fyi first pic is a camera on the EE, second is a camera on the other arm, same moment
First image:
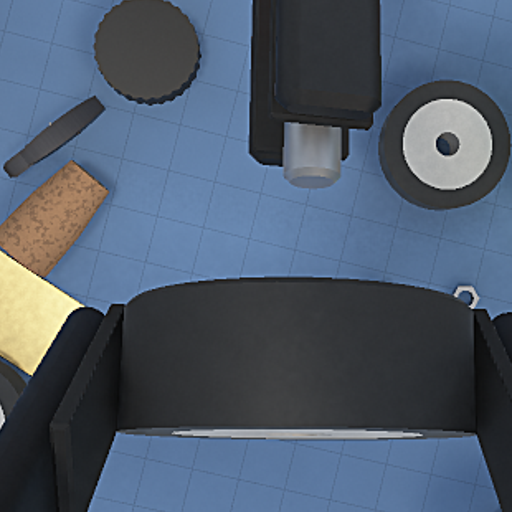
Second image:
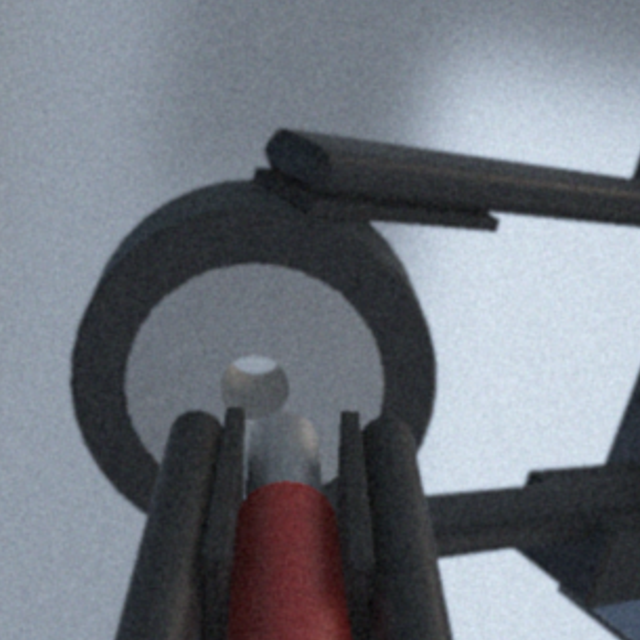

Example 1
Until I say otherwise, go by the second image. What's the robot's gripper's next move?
Shift the held piece 3.5 mm right and 0.6 mm toward the camera. Then guide it straight on.
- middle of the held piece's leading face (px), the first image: [300, 309]
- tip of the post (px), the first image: [312, 182]
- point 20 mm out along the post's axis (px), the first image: [310, 319]
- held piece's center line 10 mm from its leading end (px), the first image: [298, 379]
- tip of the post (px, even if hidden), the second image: [282, 440]
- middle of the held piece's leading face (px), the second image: [254, 388]
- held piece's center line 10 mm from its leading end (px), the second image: [255, 362]
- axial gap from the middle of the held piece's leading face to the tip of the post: 18.1 mm
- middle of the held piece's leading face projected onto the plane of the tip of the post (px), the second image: [253, 445]
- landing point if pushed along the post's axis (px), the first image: [302, 188]

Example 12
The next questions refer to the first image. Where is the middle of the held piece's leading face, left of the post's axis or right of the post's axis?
left
